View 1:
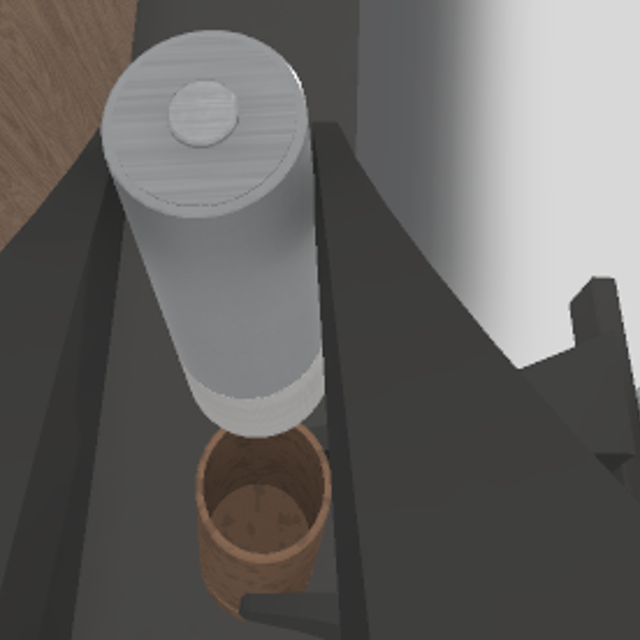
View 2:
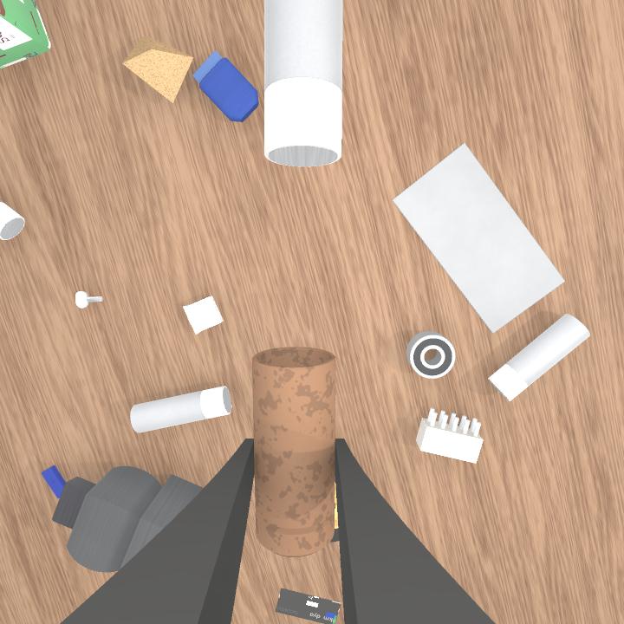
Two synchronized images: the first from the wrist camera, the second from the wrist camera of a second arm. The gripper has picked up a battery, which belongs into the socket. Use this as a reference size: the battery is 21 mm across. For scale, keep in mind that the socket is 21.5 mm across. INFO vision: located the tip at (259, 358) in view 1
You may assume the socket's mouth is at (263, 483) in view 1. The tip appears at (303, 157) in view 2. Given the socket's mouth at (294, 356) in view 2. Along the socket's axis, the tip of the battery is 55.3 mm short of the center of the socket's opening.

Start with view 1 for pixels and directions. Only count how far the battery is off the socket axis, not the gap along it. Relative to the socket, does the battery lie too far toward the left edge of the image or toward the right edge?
It lies too far toward the left edge.

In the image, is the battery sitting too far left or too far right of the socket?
Left

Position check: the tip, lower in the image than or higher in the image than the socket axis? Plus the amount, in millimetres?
Higher, 2.7 mm

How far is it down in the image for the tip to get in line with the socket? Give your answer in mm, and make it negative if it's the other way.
2.7

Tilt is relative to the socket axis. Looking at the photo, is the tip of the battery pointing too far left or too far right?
It's pointing too far right.

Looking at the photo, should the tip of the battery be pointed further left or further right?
It should be pointed further left.

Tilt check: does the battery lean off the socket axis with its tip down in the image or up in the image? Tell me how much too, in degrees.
0°

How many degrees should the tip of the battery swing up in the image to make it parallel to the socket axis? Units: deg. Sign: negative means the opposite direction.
0

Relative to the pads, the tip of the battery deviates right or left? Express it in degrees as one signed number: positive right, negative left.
4
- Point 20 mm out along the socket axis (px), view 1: (266, 450)
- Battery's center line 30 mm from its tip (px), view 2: (303, 43)
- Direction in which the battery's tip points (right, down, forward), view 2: [-0.01, 1.00, 0.05]
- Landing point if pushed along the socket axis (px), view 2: (303, 354)
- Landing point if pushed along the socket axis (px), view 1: (252, 466)

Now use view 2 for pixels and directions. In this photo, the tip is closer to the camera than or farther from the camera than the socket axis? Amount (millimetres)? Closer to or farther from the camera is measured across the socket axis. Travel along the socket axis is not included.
Farther, 2.0 mm

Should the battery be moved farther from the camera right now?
No

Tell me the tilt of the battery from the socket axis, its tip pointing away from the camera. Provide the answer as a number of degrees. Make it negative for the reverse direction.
-6

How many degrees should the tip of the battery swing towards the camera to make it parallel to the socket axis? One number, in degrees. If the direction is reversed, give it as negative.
-6
